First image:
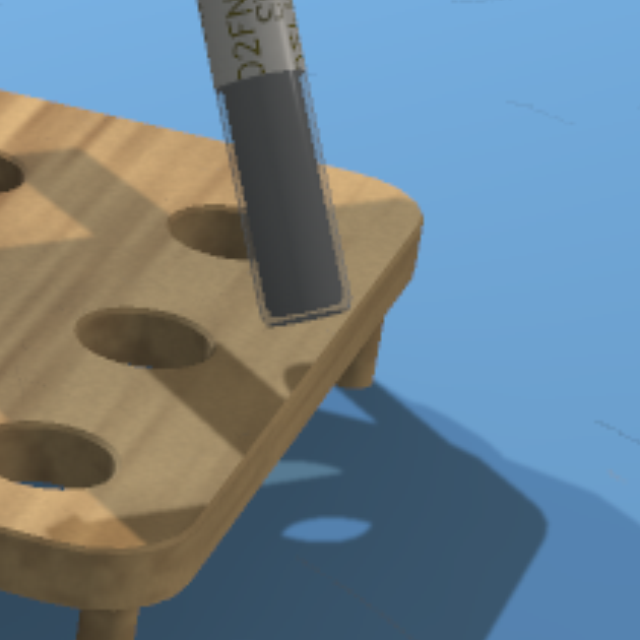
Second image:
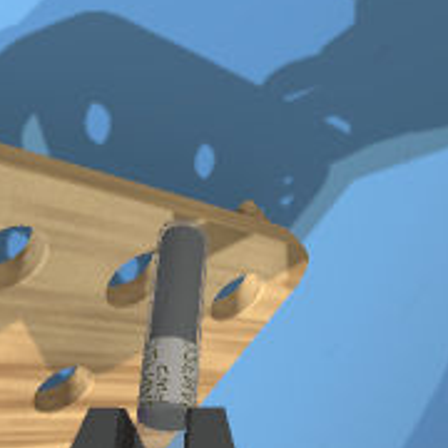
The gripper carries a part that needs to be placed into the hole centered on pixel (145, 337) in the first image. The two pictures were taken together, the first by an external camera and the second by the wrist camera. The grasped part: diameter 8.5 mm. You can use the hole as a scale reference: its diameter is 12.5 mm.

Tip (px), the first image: [308, 318]
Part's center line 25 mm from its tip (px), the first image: [255, 54]
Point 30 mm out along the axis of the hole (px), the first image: [190, 37]
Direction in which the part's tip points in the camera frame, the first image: [0.19, 0.98, -0.03]
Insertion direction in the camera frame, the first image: [-0.07, 0.87, 0.49]
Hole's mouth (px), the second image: [139, 281]
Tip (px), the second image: [183, 233]
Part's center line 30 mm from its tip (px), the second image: [167, 396]
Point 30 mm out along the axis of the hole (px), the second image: [226, 405]
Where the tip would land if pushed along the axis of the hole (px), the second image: [171, 217]
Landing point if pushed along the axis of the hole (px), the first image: [300, 361]
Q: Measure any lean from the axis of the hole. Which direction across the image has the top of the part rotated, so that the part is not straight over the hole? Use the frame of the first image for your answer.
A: Left
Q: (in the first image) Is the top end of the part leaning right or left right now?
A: Left
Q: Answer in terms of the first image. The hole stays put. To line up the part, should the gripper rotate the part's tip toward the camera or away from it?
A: Rotate the tip 29° away from the camera.
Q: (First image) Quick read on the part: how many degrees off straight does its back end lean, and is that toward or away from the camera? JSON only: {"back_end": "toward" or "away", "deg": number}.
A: {"back_end": "away", "deg": 29}
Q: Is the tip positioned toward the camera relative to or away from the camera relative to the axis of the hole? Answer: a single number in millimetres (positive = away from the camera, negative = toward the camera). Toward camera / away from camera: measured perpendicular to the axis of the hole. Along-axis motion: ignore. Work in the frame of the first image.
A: -0.3
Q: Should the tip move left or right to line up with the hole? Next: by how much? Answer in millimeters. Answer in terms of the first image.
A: Left, 14.5 mm
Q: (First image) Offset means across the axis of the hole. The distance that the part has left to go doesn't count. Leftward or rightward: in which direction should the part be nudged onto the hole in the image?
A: Leftward
